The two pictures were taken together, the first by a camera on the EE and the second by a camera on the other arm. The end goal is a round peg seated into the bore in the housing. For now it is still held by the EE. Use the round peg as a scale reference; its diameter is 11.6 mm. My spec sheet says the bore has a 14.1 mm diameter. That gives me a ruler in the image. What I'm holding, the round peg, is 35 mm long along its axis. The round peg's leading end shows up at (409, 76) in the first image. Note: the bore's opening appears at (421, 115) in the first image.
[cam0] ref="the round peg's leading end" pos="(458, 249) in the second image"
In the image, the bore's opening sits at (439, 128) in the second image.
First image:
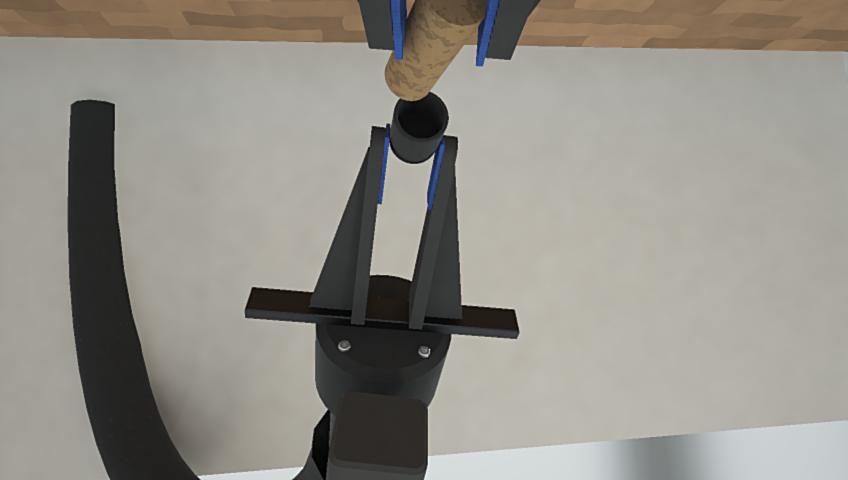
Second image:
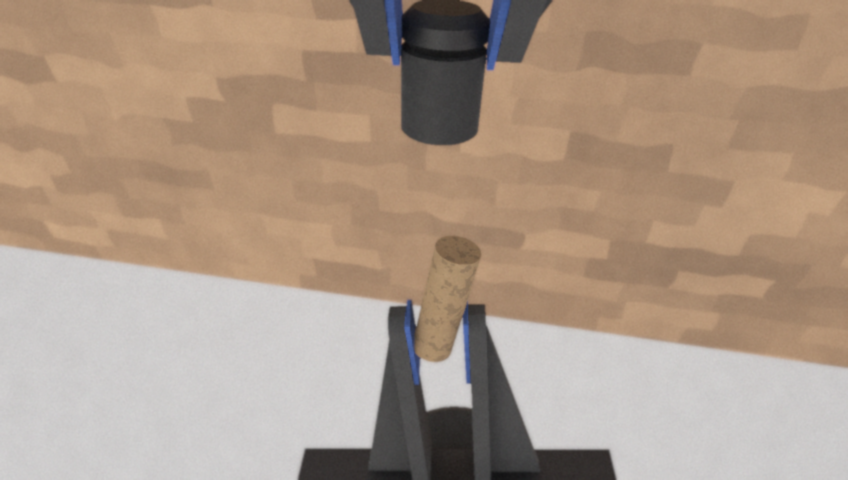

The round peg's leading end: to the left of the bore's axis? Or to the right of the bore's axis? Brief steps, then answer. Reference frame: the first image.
Tip at (409, 76), bore at (421, 115)
Gap along the axis ≈ 30.2 mm
Pushed straight in, it lands at (398, 123)
Its miss has a component of 19.7 px to the left
Scale that way ≈ 3.42 px/mm
Offset = 19.7 / 3.42 = 5.8 mm
So: Left

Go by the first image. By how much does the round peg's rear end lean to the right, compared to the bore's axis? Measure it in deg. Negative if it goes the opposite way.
+8

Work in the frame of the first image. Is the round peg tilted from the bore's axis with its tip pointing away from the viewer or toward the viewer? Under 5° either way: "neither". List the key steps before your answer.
If it were straight, the round peg would be seen about 27° from end-on
It's seen about 26° from end-on
Its rear end leans 27 - 26 = 1° toward the viewer, so its tip points away from the viewer
So: neither

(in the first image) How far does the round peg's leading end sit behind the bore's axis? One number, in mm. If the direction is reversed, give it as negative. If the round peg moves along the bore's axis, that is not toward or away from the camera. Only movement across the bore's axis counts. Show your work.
The first image: tip at (409, 76), bore at (421, 115)
The second image: tip at (458, 249), bore at (439, 128)
Let g be the gap along the axis, d the offset away from the first image's camera, and s the offset to the right in the first image
s ≈ -5.8 mm
In the first image it looks 7.5 mm out along the axis: 0.39 g + 0.92 d + 0.05 s = 7.5
In the second image it looks 28.7 mm out along the axis: 0.9 g - 0.42 d + 0.07 s = 28.7
Solving: g = 30.3 mm, d = -4.4 mm
So: -4.4

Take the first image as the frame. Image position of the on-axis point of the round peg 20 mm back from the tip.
(433, 35)

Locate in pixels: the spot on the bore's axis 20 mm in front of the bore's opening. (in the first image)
(431, 85)

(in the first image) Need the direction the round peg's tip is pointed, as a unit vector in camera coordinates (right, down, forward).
[-0.26, 0.07, 0.96]

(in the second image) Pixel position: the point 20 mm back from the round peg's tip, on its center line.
(442, 308)

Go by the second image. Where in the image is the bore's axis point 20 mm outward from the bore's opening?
(434, 206)

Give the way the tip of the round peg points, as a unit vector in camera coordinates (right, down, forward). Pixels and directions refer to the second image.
[0.17, -0.80, -0.58]

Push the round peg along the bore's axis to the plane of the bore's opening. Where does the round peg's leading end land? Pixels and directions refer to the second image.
(469, 137)

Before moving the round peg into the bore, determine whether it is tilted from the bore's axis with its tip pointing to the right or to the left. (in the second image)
Right

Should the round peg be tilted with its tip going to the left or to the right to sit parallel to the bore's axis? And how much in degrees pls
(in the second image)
8° left

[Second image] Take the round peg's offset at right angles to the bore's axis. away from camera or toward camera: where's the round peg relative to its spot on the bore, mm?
toward camera, 3.1 mm

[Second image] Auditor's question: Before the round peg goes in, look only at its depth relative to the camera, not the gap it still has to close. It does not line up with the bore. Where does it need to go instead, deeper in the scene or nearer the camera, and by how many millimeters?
Deeper in the scene, 3.1 mm
